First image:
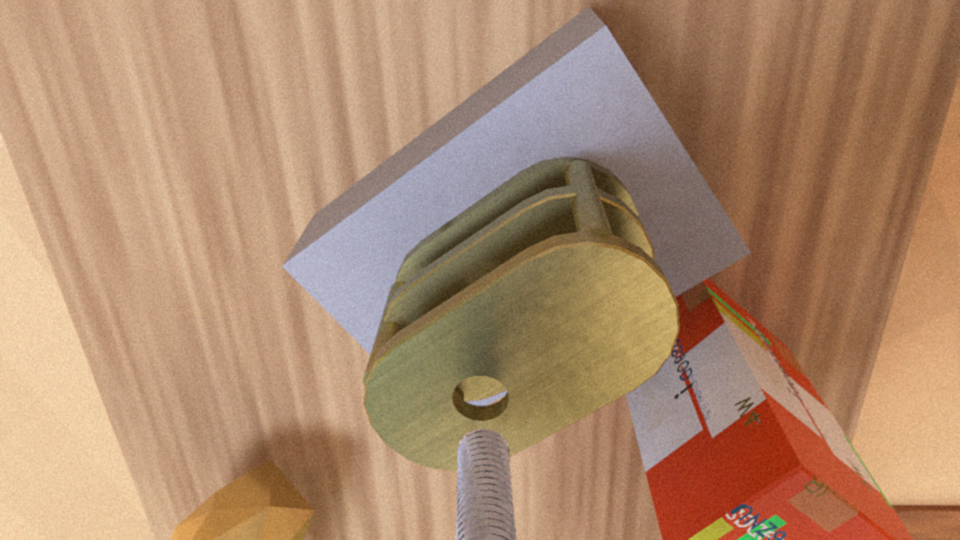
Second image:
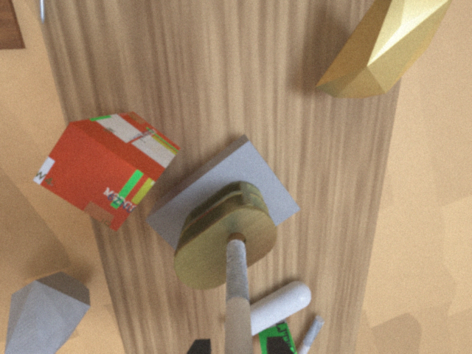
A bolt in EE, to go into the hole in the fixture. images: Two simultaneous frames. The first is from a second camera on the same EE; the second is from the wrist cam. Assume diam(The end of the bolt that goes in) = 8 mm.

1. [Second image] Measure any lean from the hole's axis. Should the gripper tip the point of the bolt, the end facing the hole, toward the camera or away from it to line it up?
Away from it
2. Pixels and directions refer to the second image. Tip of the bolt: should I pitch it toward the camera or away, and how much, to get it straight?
Away, 4°
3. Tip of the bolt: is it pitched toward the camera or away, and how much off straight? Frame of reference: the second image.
Toward, 4°
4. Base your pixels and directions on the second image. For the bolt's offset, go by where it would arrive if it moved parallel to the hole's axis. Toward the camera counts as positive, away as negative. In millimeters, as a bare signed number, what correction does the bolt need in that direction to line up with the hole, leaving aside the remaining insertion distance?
-3
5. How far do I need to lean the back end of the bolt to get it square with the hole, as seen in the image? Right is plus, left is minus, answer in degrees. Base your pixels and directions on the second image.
3°
